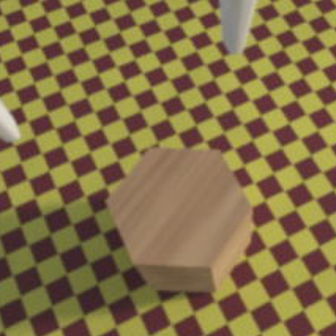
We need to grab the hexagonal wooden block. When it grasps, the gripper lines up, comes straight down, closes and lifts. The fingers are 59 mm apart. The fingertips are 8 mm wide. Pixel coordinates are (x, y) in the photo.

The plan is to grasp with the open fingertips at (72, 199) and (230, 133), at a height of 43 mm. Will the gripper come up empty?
Yes.
